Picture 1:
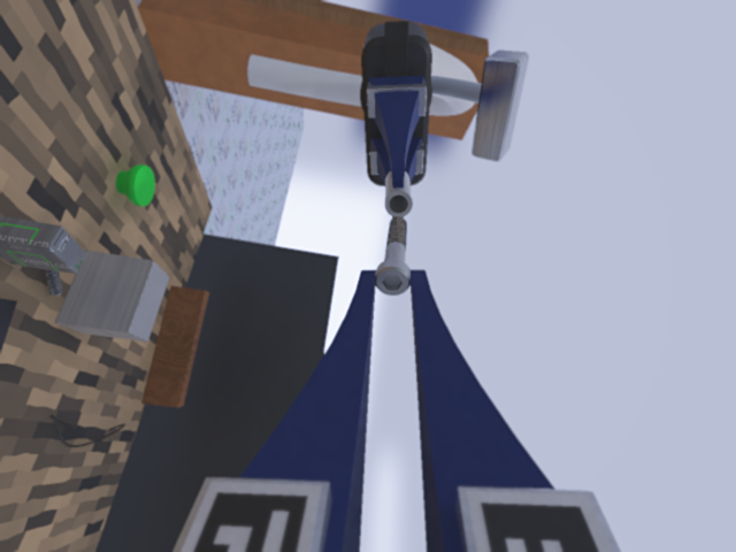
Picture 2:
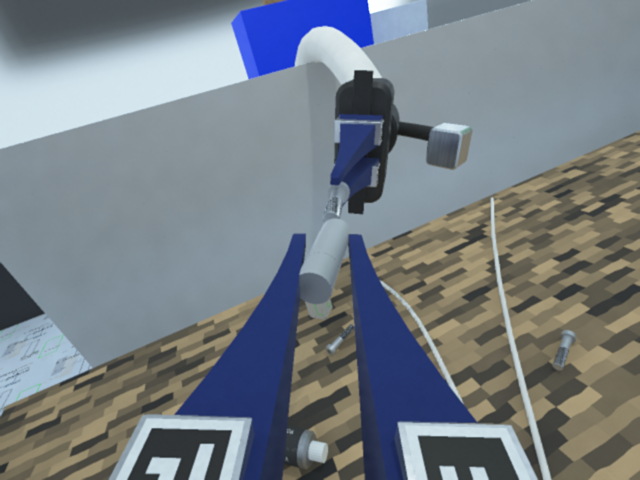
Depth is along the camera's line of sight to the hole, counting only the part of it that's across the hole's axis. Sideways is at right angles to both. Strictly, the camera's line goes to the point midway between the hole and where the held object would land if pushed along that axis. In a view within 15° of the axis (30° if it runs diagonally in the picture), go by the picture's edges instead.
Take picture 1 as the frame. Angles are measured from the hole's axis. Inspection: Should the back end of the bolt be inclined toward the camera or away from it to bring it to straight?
The back end should be inclined 5.3° toward the camera.
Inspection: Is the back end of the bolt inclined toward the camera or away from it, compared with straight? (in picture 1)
The back end is inclined 5.3° away from the camera.
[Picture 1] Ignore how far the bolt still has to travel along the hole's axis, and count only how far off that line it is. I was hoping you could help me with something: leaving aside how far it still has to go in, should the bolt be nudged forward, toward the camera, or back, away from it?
forward
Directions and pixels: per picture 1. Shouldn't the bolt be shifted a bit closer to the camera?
Yes
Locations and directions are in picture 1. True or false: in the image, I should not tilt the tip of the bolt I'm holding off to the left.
False
